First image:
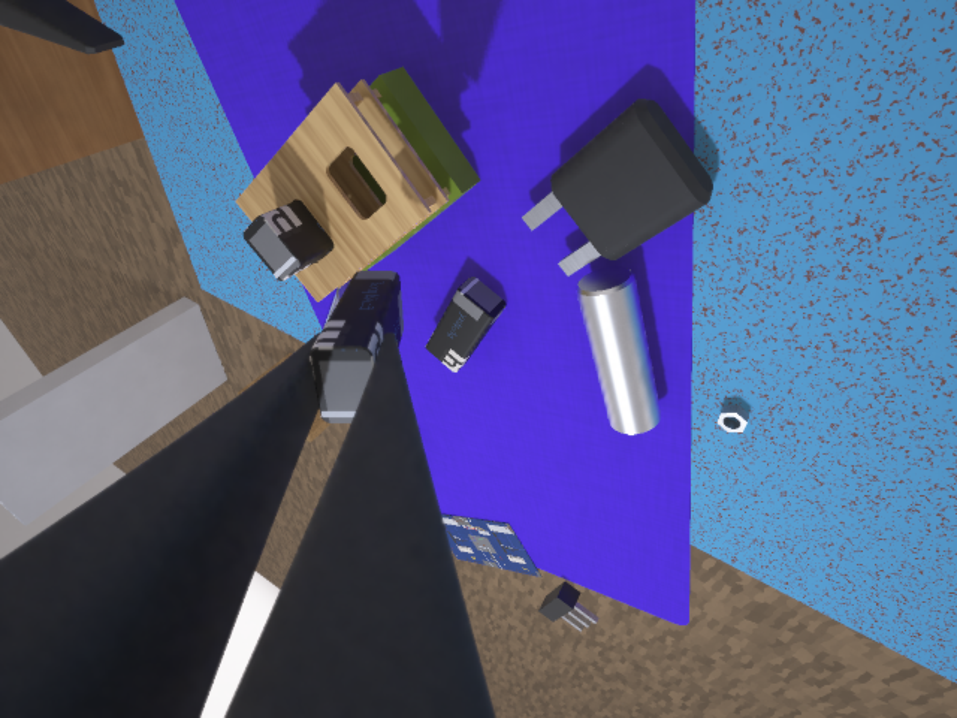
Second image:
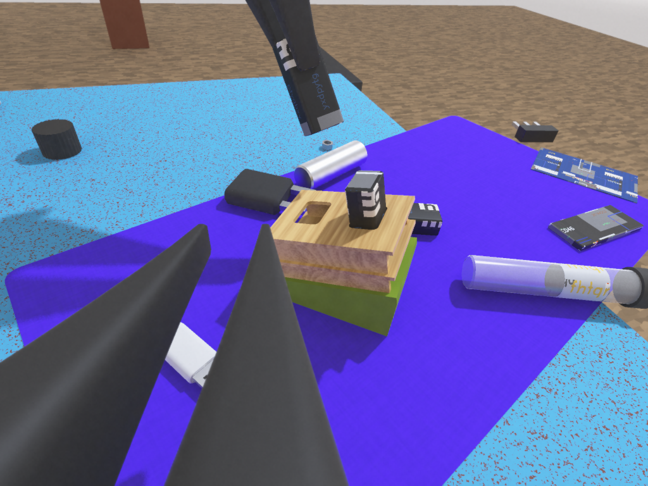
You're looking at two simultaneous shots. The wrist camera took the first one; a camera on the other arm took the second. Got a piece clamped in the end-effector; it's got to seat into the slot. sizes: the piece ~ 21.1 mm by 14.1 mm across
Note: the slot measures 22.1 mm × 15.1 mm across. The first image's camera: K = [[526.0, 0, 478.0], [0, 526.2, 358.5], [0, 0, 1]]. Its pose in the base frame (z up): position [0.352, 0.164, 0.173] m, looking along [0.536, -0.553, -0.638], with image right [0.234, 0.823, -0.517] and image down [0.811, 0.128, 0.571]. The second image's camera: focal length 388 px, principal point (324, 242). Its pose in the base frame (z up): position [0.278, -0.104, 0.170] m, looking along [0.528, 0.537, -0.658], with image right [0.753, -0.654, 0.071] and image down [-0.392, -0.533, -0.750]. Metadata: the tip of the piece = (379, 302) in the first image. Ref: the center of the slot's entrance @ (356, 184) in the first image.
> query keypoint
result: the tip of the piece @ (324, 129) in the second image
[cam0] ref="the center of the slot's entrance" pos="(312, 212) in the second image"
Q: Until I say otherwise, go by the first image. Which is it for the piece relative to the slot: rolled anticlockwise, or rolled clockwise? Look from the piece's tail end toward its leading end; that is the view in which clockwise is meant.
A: Clockwise
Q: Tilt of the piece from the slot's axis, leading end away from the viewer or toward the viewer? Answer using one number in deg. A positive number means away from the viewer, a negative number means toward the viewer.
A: +18
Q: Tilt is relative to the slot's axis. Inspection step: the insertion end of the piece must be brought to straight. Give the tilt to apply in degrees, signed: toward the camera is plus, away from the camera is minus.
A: 18°
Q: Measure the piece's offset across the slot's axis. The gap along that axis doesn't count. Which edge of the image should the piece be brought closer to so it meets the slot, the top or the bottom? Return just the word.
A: top
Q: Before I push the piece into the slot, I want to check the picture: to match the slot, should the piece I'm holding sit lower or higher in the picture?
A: higher
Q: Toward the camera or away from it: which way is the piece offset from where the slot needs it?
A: Toward
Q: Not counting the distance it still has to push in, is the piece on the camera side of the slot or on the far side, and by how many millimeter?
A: On the camera side, 6.6 mm.
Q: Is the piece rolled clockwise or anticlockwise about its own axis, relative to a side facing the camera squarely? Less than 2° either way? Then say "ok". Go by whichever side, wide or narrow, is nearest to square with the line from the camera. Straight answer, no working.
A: Anticlockwise
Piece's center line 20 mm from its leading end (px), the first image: (367, 332)
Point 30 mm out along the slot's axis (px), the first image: (302, 207)
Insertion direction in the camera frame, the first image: [0.35, -0.49, 0.80]
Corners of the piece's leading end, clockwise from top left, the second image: (304, 136), (334, 124), (344, 121), (313, 134)
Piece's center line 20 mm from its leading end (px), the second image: (311, 93)
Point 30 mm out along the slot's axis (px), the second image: (302, 160)
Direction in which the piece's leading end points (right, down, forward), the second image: [0.34, 0.89, 0.29]
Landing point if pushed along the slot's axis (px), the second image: (332, 180)
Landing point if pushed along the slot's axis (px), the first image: (423, 266)
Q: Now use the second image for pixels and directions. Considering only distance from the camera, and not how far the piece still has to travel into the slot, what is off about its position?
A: It is too far from the camera
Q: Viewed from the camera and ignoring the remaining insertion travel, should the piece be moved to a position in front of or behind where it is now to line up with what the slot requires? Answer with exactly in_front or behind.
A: in_front
